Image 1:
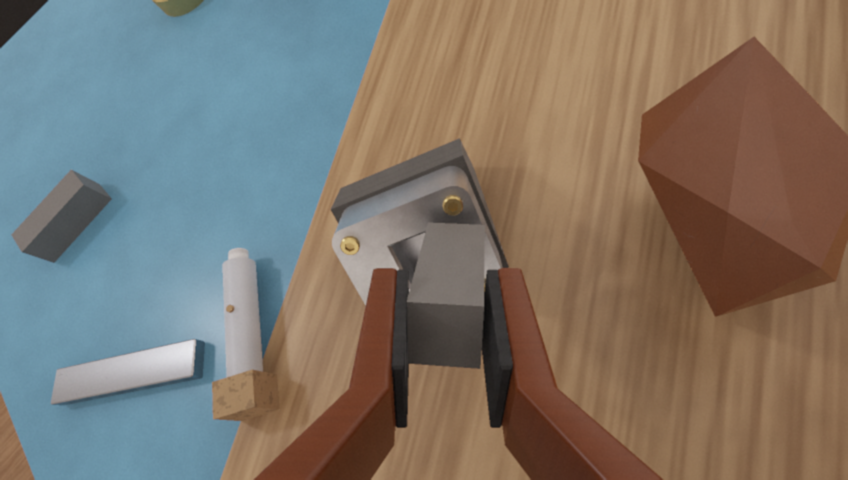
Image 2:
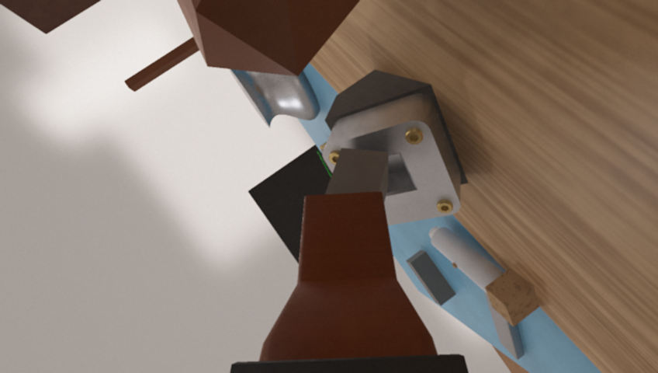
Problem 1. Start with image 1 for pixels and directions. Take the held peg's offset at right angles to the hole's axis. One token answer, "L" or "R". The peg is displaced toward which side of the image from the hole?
R
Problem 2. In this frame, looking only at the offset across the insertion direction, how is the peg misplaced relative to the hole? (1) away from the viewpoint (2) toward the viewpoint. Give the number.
2
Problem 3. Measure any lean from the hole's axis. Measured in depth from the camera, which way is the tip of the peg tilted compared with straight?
Away from the camera
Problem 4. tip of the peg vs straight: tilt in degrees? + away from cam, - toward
+2°
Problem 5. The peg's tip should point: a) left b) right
a
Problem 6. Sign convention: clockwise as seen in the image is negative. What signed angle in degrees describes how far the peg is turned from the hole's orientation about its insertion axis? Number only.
-23
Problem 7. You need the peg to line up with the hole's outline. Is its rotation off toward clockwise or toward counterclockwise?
It's off toward clockwise.
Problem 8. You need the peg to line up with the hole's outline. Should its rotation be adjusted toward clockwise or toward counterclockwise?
It should be adjusted toward counterclockwise.
